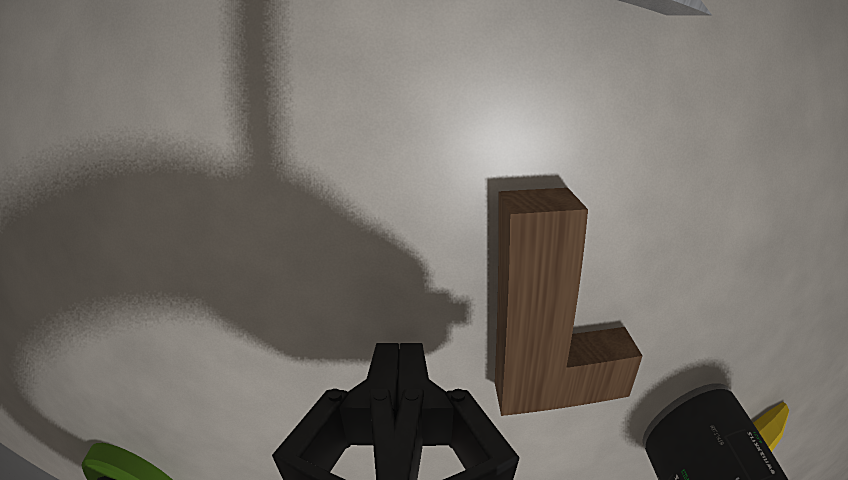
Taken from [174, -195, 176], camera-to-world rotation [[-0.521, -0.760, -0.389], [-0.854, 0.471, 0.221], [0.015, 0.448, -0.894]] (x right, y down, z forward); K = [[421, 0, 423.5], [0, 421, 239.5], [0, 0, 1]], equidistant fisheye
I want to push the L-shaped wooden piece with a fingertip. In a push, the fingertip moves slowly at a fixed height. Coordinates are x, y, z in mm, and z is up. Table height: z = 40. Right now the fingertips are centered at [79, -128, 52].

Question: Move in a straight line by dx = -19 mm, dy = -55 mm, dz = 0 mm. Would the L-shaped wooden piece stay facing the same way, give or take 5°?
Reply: Yes

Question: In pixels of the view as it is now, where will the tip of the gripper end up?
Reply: [545, 336]

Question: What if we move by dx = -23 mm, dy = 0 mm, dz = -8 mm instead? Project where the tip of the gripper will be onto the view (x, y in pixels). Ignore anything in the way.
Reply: [429, 382]

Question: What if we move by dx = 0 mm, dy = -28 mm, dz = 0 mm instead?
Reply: [461, 334]

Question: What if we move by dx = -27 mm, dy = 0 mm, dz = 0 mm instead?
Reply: [434, 400]
